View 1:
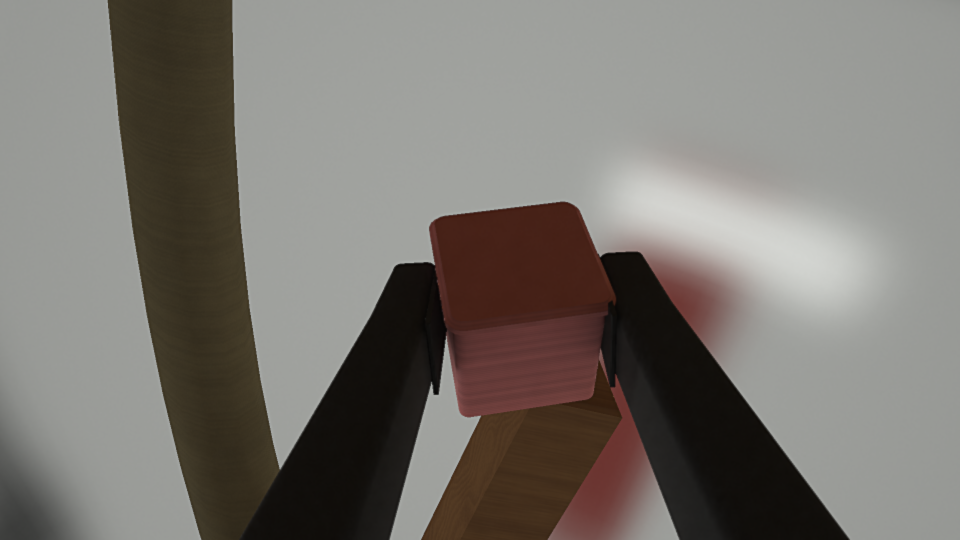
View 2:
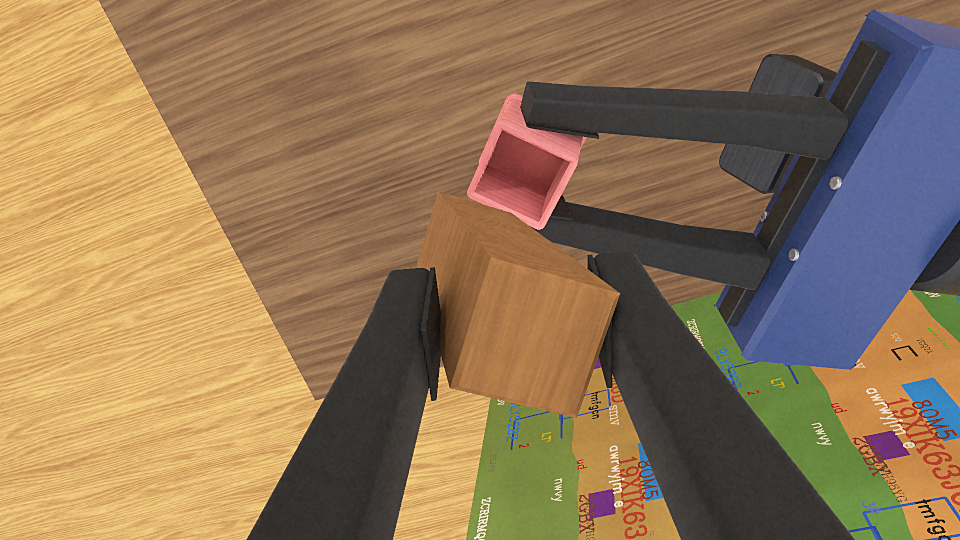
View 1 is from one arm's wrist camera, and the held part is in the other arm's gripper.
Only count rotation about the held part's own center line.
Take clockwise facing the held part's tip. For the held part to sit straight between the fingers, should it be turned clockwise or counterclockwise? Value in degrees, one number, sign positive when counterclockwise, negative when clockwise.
-22

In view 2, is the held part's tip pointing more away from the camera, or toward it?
away

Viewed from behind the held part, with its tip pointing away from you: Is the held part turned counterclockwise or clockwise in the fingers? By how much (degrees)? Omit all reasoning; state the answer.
22 deg clockwise
